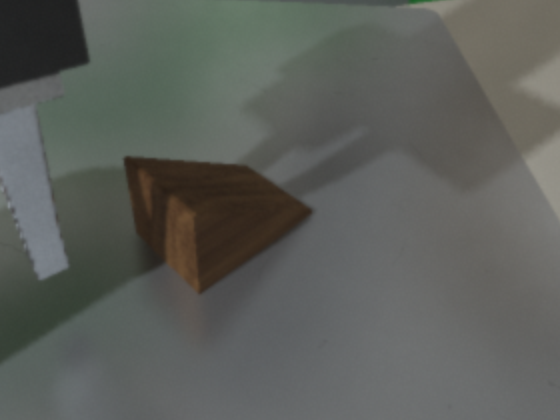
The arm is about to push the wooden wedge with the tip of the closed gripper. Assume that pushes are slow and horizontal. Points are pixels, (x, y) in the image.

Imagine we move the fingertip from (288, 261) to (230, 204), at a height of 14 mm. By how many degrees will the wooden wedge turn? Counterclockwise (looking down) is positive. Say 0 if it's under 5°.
27
